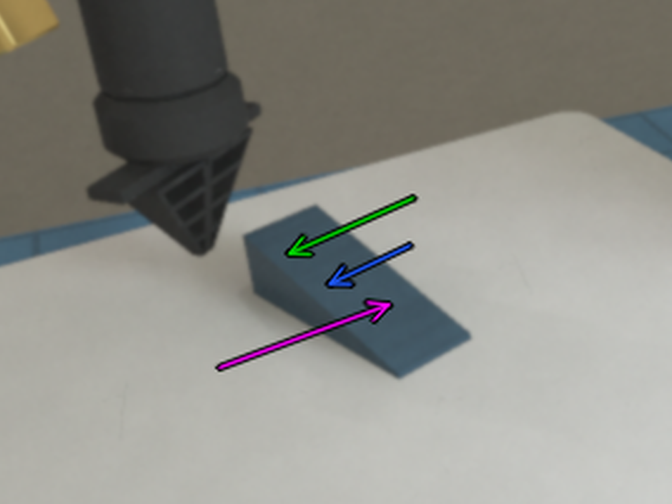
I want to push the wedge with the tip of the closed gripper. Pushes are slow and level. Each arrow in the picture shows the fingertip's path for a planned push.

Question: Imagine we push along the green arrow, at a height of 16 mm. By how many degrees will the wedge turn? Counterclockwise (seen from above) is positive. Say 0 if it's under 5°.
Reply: 31
